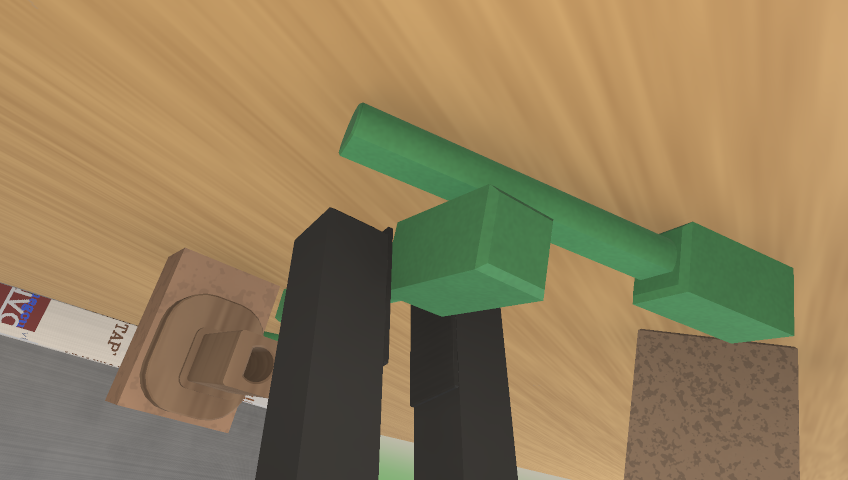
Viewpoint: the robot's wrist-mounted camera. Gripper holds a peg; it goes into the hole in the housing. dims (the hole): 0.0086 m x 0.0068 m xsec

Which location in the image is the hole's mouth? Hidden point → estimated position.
[258, 364]

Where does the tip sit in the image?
[288, 306]

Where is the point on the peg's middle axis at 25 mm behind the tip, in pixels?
[336, 293]

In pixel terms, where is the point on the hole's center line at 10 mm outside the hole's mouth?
[273, 364]

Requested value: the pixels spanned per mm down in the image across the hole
4.1

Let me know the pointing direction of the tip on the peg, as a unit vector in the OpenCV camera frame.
[-0.57, 0.21, 0.80]

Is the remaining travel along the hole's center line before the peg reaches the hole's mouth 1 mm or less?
no

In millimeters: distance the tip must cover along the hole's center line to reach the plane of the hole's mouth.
15.5 mm

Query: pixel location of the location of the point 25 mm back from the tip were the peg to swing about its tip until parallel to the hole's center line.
[339, 297]

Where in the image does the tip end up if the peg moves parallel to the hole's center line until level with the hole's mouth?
[263, 310]

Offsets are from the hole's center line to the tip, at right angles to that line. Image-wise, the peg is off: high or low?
High

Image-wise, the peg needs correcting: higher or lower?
Lower

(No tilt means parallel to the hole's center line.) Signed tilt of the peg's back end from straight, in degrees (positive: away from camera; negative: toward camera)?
-2°

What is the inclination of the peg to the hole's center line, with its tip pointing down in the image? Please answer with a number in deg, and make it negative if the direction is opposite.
2

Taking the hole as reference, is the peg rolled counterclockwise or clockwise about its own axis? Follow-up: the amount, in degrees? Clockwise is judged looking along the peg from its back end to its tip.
2° counterclockwise

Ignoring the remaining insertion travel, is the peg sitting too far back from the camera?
Yes.

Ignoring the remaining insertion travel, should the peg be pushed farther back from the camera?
No.

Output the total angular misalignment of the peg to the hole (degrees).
3
